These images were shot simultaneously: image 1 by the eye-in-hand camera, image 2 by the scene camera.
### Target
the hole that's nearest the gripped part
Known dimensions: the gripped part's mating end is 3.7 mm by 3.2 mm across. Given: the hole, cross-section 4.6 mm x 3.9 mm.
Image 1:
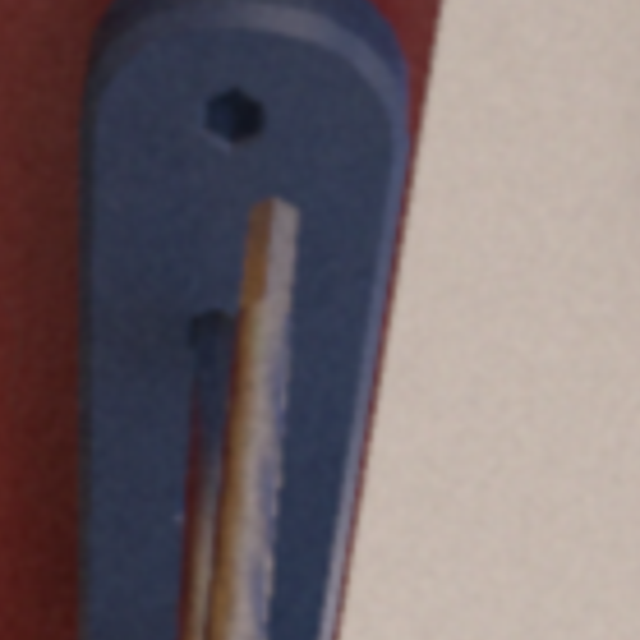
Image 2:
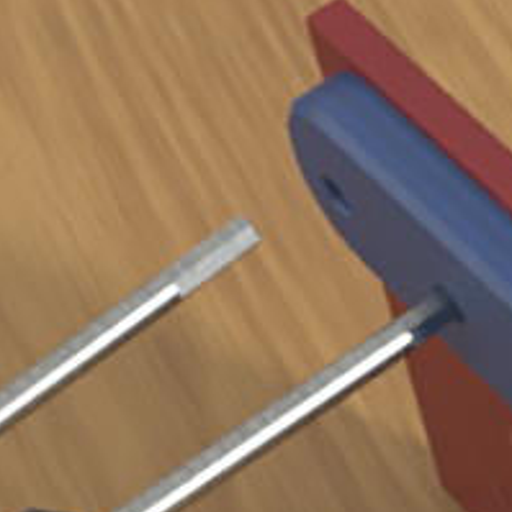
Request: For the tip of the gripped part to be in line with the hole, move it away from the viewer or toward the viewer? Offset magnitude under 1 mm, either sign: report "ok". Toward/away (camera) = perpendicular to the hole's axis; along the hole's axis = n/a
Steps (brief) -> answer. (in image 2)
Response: Image 2: tip at x=251, y=227, hole at x=335, y=195
Image 1: tip at x=273, y=217, hole at x=232, y=120
Let g be the gap along the axis, d the offset away from image 2's camera, and s the offset downward in image 2
s ≈ -1.9 mm
In image 2 it looks 8.7 mm out along the axis: 0.97 g + 0.26 d = 8.7
In image 1 it looks 3.1 mm across the axis (right is positive): -0.77 d - 0.64 s = 3.1
Solving: g = 9.6 mm, d = -2.4 mm
Final answer: away

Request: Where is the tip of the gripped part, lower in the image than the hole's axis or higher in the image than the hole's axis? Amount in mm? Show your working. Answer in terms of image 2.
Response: Tip at x=251, y=227, hole at x=335, y=195
Gap along the axis ≈ 9.6 mm
Pushed straight in, it lands at x=330, y=176
Its miss has a component of 18.9 px toward the top of the picture
Scale that way ≈ 10.05 px/mm
Offset = 18.9 / 10.05 = 1.9 mm
Final answer: higher, 1.9 mm

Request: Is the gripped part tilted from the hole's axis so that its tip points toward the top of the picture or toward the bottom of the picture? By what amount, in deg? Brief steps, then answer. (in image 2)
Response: Tip at x=251, y=227
20 mm back along its center line: x=88, y=347
If it were straight, that would be at x=82, y=338
The difference has a component of 10.7 px toward the bottom of the picture
At about 10.44 px/mm, that's 10.7 / 10.44 = 1.0 mm
Its tail end leans asin(1.0 / 20) = 3° that way, so its tip points toward the top of the picture
Final answer: up, 3°

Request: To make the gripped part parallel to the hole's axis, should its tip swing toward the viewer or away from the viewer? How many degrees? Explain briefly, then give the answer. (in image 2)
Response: If it were straight, the gripped part would be seen about 77° from end-on
It's seen about 77° from end-on
Its tail end leans 77 - 77 = 0°
Final answer: 0°
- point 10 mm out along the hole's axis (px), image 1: x=228, y=216
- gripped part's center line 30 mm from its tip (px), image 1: x=240, y=559
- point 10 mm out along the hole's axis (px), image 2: x=254, y=248
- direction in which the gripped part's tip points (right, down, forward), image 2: [0.72, -0.61, 0.33]
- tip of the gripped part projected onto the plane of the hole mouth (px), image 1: x=276, y=124
